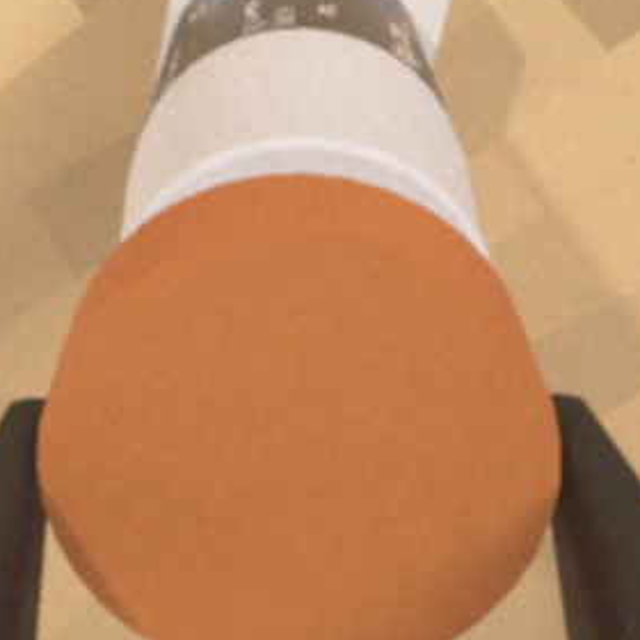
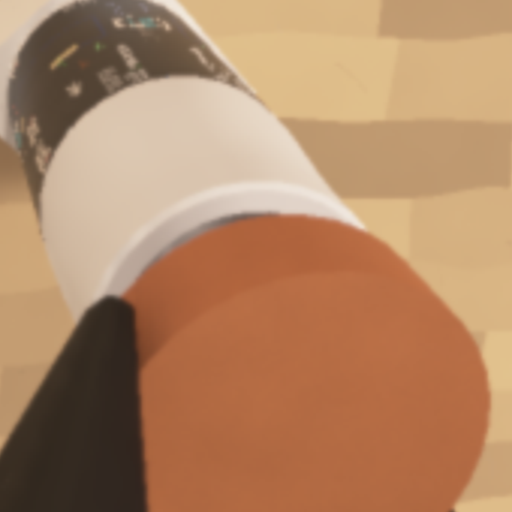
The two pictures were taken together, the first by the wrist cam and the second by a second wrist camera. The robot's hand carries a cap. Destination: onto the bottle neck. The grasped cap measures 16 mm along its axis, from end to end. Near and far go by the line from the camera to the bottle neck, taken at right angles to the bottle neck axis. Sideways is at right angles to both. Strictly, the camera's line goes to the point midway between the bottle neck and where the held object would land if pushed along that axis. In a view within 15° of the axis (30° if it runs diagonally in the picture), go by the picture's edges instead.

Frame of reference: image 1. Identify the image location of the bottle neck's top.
(301, 328)

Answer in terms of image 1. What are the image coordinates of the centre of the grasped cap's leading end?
(294, 391)

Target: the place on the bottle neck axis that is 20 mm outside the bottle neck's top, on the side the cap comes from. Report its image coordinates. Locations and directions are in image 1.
(303, 412)

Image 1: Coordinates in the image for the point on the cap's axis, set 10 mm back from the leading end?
(295, 439)

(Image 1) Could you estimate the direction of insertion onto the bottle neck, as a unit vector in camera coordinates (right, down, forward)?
[0.05, -0.36, 0.93]

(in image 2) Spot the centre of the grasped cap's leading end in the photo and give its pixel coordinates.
(263, 382)

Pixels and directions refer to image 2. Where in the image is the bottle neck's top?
(243, 329)

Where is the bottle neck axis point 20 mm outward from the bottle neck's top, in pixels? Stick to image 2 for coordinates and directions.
(285, 404)

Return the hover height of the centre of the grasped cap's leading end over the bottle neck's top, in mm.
14

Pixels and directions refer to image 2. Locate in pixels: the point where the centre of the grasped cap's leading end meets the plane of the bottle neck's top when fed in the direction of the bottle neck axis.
(236, 331)

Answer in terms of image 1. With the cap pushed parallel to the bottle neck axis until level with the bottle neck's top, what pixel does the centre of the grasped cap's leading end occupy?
(293, 333)

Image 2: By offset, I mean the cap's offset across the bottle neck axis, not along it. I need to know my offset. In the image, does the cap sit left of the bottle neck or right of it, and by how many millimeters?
Left of it, 1 mm

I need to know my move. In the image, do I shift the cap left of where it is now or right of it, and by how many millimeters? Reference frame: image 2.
Right of it, 1 mm

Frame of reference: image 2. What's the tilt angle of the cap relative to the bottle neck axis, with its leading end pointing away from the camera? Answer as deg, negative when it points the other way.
-0.1

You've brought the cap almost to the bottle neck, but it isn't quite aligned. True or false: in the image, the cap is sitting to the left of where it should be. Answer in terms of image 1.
True

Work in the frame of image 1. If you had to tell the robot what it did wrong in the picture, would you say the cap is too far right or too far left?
I'd say it's too far left.
